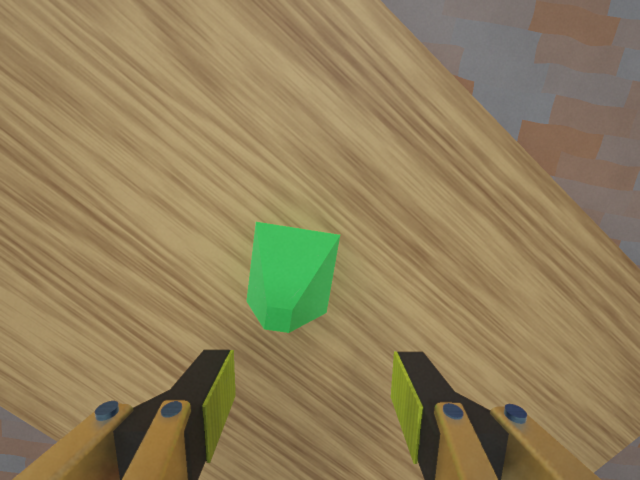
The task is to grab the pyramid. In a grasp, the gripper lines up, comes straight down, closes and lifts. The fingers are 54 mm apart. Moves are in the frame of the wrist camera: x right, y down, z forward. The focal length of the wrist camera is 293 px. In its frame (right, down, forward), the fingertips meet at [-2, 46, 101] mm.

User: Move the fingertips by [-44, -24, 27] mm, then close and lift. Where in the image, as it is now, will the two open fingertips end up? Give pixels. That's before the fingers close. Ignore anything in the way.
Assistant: [151, 290] and [276, 292]

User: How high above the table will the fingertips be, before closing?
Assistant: 37 mm

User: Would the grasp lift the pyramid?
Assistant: No
